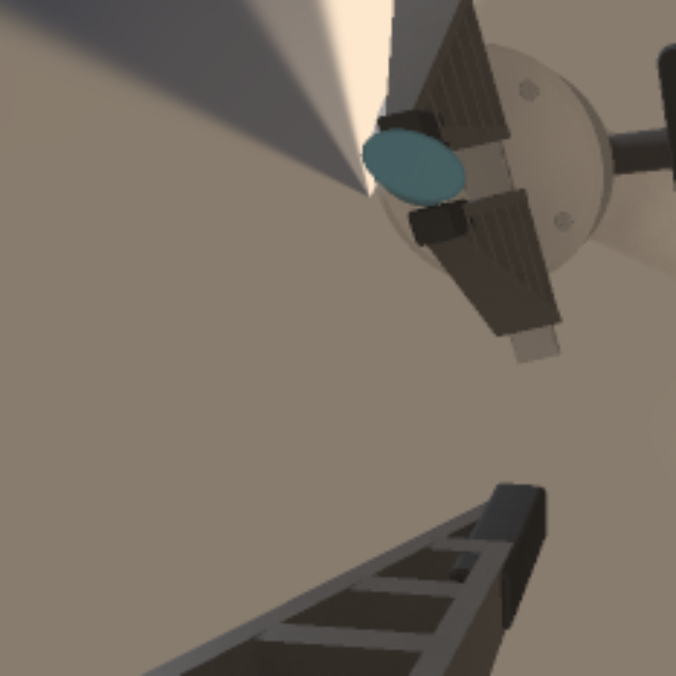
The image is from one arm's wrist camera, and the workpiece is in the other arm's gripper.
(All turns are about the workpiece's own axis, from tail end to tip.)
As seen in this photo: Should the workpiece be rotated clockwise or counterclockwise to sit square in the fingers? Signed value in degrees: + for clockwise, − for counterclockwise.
-29.5
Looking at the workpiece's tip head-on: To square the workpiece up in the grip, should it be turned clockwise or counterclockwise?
counterclockwise
